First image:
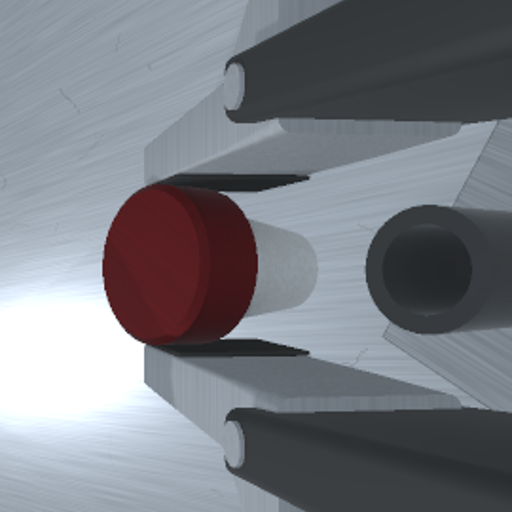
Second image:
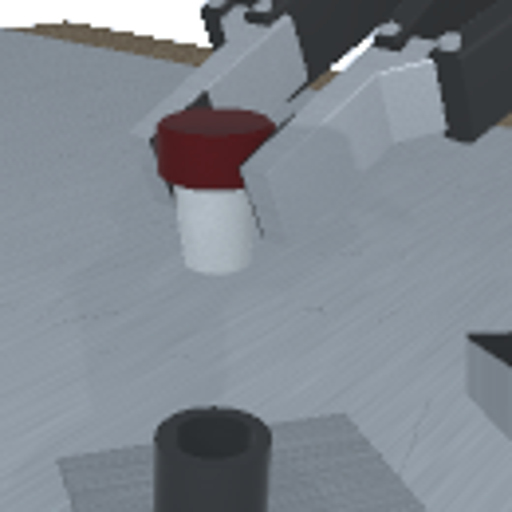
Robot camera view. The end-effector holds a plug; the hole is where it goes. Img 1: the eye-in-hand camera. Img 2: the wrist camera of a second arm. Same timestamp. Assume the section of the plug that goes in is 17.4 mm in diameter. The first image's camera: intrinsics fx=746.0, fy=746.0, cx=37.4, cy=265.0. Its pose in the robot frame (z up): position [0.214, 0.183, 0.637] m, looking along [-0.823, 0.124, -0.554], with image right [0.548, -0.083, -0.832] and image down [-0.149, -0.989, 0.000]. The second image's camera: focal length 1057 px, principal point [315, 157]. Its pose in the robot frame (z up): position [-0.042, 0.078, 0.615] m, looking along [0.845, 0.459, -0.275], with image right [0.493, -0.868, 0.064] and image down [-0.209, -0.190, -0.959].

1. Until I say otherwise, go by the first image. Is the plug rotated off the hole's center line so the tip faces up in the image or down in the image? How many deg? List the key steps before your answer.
Tip at [285, 269]
30 mm back along its center line: [150, 264]
If it were straight, that would be at [154, 270]
The difference has a component of 6.2 px up in the image
At about 6.67 px/mm, that's 6.2 / 6.67 = 0.9 mm
Its back end leans asin(0.9 / 30) = 2° that way, so its tip points down in the image
Answer: 2° down
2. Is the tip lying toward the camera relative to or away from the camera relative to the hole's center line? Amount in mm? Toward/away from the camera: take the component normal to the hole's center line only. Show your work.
The first image: tip at [285, 269], hole at [424, 269]
The second image: tip at [217, 261], hole at [213, 436]
Let g be the gap along the axis, d the offset away from the first image's camera, and s the offset downward in the first image
s ≈ -0.1 mm
In the first image it looks 21.3 mm out along the axis: 0.48 g + 0.88 d = 21.3
In the second image it looks 35.6 mm out along the axis: 0.86 g - 0.38 d - 0.34 s = 35.6
Solving: g = 41.9 mm, d = 1.3 mm
Answer: 1.3 mm away
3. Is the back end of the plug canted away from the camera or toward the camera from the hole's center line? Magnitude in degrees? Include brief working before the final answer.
If it were straight, the plug would be seen about 38° from end-on
It's seen about 40° from end-on
Its back end leans 40 - 38 = 2° away from the camera, so its tip points toward the camera
Answer: 2° away
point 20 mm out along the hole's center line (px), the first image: [366, 270]
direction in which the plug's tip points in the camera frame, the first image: [0.85, 0.03, 0.53]
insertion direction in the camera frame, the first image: [0.83, 0.00, 0.55]
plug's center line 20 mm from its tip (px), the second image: [216, 171]
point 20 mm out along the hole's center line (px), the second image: [217, 354]
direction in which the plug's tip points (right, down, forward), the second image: [-0.02, 0.96, 0.28]
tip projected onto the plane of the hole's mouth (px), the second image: [209, 437]
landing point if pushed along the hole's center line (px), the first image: [419, 269]
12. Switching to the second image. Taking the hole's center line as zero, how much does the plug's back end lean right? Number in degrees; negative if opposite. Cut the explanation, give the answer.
-3
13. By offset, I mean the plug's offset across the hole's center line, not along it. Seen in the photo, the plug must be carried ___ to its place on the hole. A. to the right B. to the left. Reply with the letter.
A
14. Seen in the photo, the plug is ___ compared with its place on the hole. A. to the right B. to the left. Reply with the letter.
B
